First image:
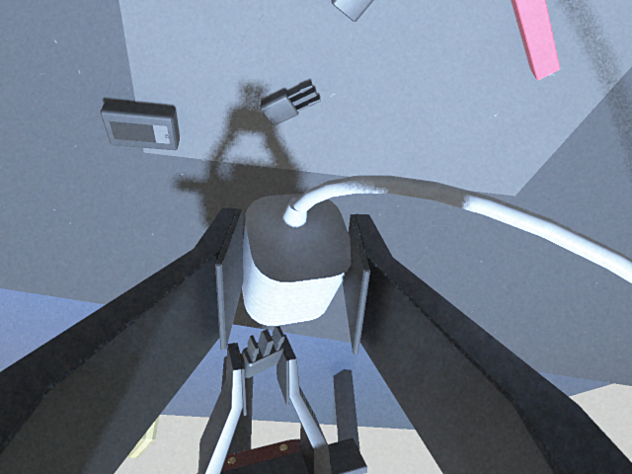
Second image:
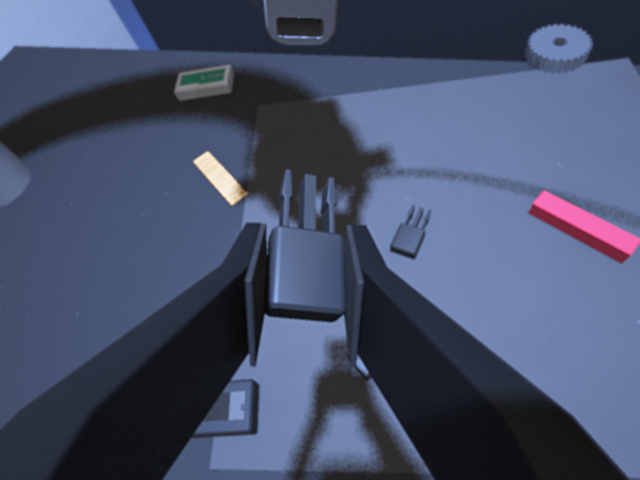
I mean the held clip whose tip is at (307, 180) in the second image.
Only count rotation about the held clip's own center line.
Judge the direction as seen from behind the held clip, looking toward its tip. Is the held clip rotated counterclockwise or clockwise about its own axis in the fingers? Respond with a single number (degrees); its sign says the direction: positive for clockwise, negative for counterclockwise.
15
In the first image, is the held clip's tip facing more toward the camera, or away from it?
Toward
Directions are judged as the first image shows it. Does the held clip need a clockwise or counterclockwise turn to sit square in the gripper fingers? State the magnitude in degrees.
Clockwise, 15°
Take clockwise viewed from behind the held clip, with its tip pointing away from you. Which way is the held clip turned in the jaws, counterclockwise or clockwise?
Clockwise
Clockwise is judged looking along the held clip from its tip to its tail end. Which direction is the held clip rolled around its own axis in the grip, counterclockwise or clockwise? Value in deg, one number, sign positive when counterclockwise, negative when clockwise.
15
